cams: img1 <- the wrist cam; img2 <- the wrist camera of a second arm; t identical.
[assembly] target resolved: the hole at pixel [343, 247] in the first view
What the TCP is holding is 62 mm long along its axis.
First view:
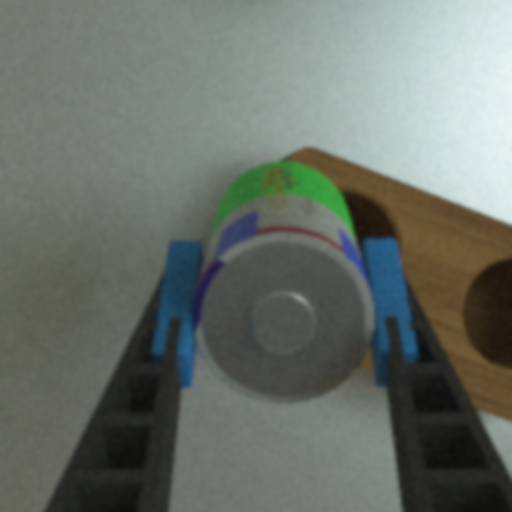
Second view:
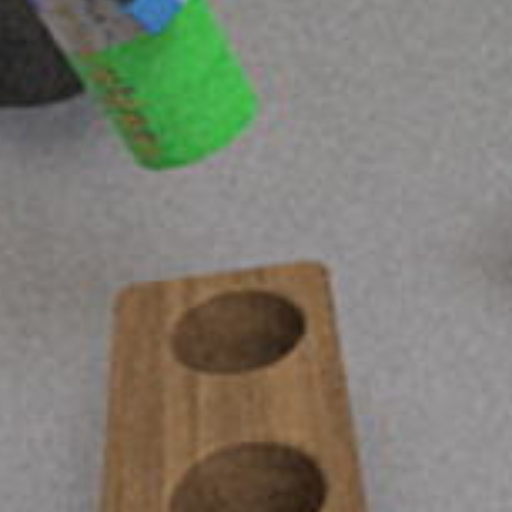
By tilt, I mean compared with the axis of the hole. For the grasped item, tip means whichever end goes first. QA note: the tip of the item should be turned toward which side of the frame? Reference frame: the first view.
Left

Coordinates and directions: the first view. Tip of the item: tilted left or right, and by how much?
Right by 6.4°

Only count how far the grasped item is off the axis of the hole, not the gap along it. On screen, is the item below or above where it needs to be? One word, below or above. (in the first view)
above

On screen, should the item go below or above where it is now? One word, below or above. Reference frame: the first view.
below

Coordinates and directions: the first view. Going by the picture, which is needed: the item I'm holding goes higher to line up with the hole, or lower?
lower

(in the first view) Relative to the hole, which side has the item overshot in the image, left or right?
Left

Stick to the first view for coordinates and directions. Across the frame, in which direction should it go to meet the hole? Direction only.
right

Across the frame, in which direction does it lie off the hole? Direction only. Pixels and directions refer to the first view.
left

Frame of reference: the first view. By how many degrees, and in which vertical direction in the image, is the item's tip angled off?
15.6° up

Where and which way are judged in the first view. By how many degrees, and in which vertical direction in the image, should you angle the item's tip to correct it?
15.6° down

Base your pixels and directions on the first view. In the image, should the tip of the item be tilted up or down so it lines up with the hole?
down
